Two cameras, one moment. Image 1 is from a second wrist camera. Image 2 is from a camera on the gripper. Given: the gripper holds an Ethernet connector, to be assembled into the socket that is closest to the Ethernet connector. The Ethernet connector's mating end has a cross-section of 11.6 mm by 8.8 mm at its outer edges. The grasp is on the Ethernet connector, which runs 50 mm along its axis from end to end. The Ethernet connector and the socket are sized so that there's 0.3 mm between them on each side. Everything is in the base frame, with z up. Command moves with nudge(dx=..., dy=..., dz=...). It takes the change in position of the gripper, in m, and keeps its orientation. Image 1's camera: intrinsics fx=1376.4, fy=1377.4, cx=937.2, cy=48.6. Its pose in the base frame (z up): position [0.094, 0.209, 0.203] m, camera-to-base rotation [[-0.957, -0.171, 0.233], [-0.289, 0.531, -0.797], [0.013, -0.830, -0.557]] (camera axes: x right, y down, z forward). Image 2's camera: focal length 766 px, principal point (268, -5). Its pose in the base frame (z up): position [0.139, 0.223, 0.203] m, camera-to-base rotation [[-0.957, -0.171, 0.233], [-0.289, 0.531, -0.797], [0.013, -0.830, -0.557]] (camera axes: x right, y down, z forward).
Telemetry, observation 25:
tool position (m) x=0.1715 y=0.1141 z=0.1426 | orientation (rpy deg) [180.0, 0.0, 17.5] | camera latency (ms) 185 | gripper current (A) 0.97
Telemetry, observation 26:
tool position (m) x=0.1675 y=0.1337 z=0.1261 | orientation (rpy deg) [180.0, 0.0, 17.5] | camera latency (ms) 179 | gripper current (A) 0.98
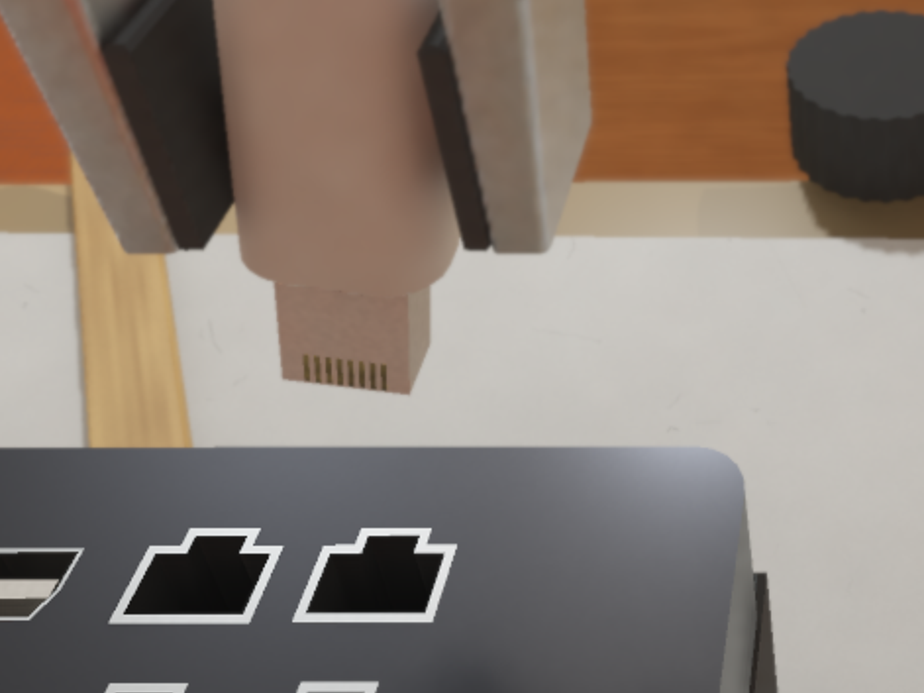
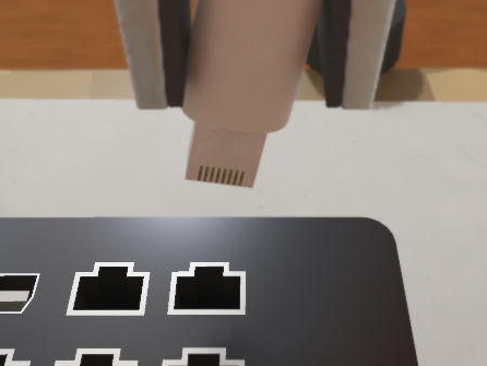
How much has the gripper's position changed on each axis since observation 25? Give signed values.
x=-0.0040 y=0.0196 z=-0.0165

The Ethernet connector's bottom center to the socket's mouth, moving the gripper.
nudge(dx=0.0011, dy=0.0052, dz=-0.0277)
